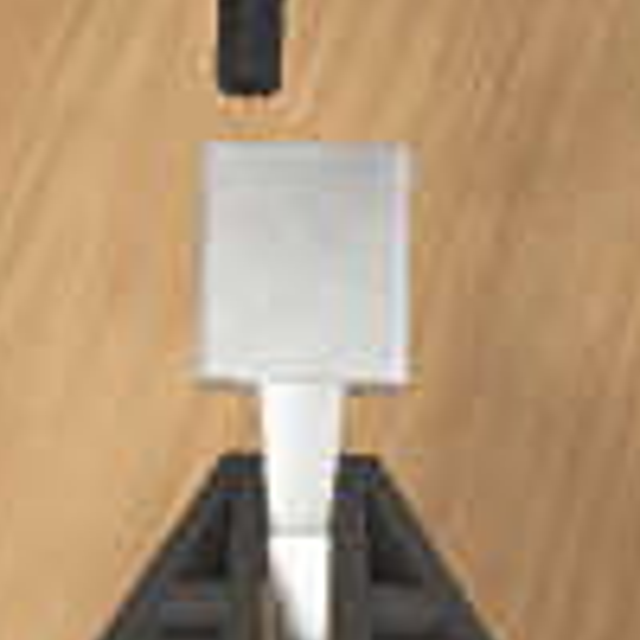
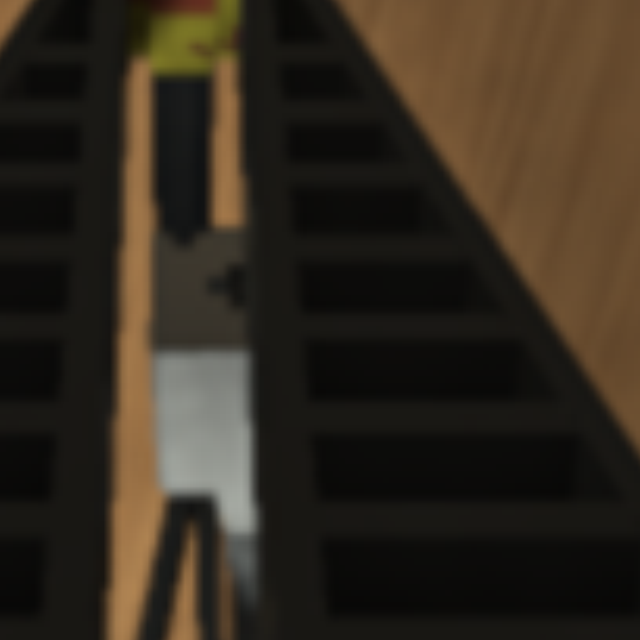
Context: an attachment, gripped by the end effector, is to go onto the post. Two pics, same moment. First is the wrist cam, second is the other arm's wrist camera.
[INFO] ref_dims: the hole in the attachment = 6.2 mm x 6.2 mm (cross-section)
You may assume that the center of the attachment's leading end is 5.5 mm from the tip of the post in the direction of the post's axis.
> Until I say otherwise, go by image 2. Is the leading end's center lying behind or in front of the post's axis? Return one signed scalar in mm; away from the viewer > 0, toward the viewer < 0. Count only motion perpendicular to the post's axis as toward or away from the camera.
-1
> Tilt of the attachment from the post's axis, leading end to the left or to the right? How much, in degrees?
2° left
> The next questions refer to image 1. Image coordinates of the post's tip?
(247, 96)
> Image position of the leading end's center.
(306, 160)
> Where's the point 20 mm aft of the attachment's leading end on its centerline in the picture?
(301, 394)
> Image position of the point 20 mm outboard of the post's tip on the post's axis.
(233, 327)
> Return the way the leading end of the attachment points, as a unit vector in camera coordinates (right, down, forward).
[0.02, -1.00, 0.05]
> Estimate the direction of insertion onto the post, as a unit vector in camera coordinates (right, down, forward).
[0.06, -1.00, 0.05]
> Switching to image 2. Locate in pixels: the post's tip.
(183, 233)
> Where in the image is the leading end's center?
(239, 285)
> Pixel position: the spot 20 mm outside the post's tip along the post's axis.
(183, 379)
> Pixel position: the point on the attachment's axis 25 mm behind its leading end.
(244, 459)
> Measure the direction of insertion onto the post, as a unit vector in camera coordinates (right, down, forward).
[0.00, -0.82, -0.57]
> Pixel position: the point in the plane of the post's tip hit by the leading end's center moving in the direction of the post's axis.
(240, 243)
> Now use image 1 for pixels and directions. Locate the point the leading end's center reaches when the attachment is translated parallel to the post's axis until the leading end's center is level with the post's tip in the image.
(309, 96)
